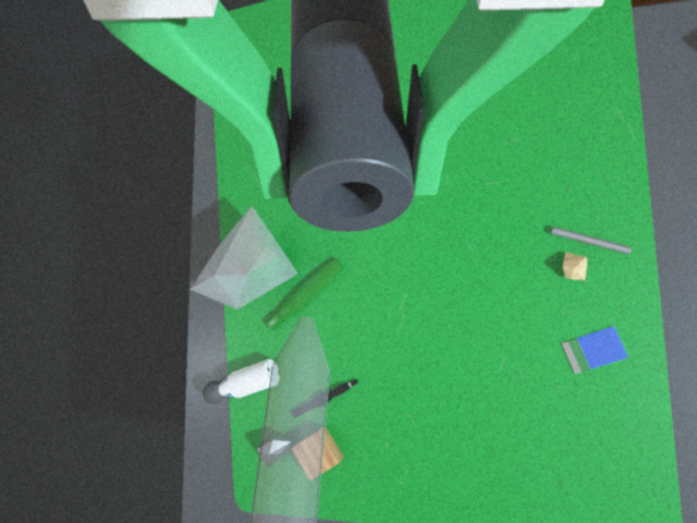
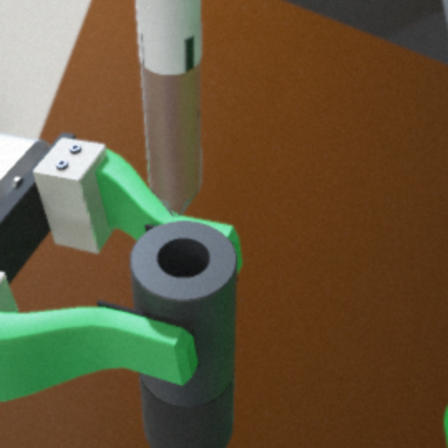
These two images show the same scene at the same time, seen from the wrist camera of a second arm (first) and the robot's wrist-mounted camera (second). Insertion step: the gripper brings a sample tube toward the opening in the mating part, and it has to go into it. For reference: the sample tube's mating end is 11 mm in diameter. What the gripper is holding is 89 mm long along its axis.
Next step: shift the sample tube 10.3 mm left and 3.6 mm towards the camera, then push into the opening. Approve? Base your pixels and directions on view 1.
No. That move goes the wrong way. Tilt the sample tube's rear end 7 degrees right and 3 degrees towards the camera, pivoting on its tip. Move the sample tube 10.3 mm right and 3.6 mm towards the camera. Then slide it straight in.
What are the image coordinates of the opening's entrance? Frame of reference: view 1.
(352, 200)
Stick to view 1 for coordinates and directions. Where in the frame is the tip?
(306, 318)
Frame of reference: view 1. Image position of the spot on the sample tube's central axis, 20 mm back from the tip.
(294, 425)
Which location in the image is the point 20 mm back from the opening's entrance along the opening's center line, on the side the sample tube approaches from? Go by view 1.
(357, 285)
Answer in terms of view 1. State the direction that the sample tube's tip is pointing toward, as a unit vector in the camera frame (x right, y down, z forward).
[0.07, -0.92, 0.40]
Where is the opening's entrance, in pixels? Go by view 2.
(183, 257)
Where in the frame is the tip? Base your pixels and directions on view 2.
(176, 212)
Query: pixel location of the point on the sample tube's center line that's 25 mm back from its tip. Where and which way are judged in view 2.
(173, 130)
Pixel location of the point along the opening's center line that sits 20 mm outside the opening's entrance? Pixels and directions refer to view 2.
(181, 196)
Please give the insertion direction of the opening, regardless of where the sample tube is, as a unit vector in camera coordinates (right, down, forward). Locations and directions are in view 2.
[0.04, 0.86, 0.51]
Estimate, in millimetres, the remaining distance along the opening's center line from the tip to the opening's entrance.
25.2 mm
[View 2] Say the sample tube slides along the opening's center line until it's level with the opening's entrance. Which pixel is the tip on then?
(179, 291)
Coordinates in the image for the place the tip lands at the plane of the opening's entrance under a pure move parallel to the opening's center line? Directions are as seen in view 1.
(305, 211)
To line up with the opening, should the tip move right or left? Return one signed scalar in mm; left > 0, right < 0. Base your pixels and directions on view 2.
-1.3
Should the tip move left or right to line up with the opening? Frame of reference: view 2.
Right
